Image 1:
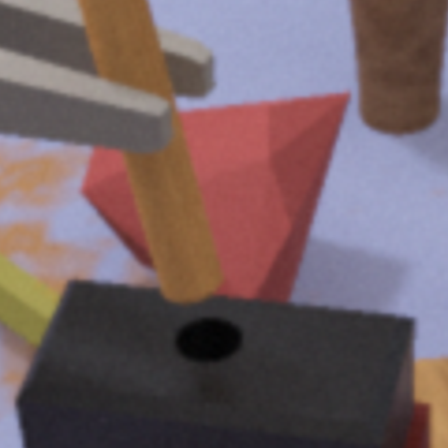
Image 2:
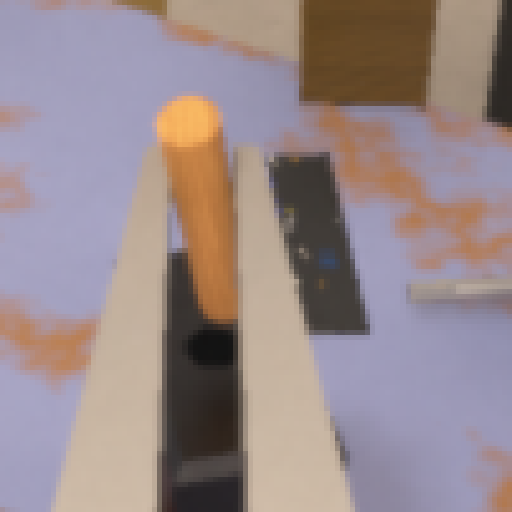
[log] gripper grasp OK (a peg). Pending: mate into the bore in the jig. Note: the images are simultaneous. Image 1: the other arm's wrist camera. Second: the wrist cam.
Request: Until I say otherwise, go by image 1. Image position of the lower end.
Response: (194, 291)

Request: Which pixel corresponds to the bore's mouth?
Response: (208, 340)

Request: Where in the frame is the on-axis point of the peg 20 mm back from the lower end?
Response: (146, 120)

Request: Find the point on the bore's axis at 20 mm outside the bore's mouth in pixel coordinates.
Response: (196, 194)

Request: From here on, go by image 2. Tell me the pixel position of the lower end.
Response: (226, 302)

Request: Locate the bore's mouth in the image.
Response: (214, 347)

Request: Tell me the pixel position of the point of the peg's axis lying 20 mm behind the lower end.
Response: (206, 207)

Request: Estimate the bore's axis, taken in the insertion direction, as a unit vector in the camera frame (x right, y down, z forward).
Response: [0.00, 0.84, 0.55]

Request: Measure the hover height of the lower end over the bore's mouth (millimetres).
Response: 8.0

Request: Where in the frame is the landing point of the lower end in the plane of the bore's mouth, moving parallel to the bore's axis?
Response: (226, 349)

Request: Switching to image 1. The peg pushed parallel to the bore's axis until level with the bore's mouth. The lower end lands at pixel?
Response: (199, 347)

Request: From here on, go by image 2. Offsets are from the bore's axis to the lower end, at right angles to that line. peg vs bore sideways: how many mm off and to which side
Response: 1.5 mm, right

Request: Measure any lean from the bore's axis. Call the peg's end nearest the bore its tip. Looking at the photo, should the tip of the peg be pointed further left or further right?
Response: It should be pointed further left.

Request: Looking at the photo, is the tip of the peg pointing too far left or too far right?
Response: It's pointing too far right.

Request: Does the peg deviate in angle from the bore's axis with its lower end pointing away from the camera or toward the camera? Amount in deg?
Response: 16.0 deg away

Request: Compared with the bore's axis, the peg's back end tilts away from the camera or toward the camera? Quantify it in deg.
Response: 16.0 deg toward

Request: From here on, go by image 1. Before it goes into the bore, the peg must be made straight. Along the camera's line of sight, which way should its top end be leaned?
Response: Toward the camera

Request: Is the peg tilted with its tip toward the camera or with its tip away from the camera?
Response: It's tilted 14.6° with its tip toward the camera.
